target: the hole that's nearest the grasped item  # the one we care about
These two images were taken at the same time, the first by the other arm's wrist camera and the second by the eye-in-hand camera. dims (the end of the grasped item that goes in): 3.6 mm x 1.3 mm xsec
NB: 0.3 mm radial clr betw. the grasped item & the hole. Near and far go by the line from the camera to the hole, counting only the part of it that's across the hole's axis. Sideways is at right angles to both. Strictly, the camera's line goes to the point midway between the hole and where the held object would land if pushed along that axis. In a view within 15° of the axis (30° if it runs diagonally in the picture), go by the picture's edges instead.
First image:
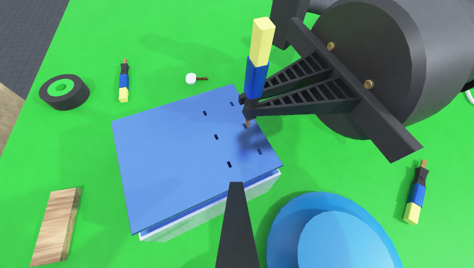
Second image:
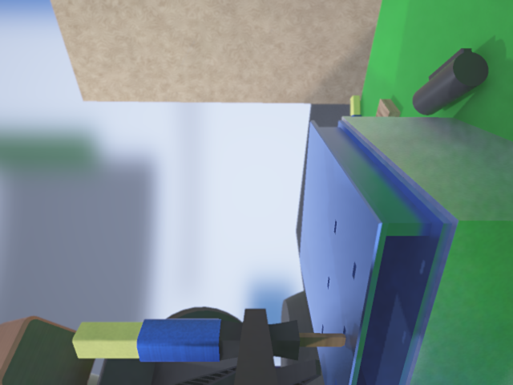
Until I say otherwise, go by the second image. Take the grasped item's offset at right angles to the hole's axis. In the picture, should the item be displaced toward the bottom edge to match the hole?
No
